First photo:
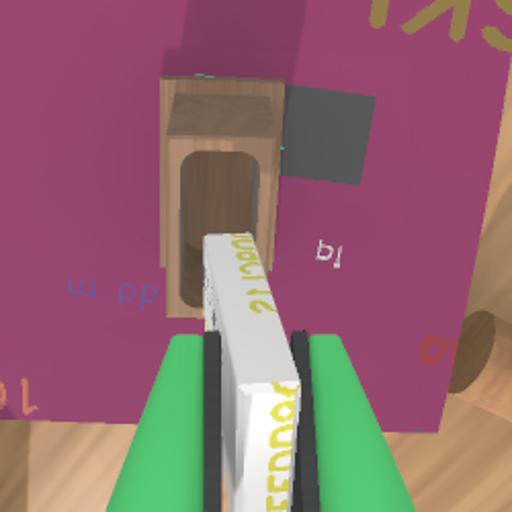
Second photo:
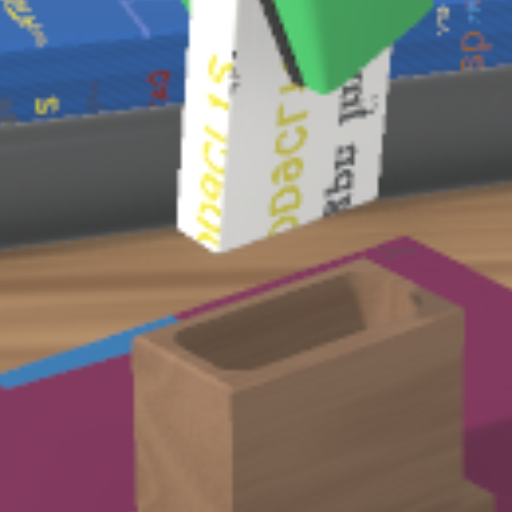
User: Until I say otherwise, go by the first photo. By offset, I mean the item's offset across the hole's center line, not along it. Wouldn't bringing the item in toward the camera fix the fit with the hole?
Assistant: Yes
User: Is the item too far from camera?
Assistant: Yes
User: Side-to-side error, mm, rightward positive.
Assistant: 1.1 mm
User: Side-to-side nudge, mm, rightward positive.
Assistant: -1.1 mm
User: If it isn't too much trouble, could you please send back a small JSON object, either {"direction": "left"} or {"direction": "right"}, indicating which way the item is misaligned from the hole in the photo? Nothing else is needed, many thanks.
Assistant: {"direction": "right"}
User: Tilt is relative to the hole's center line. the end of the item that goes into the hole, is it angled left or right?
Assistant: left
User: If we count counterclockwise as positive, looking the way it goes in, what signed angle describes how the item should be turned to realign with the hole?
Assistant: -2°
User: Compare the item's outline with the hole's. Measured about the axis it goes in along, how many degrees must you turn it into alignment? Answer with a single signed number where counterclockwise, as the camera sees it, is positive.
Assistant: -2 degrees
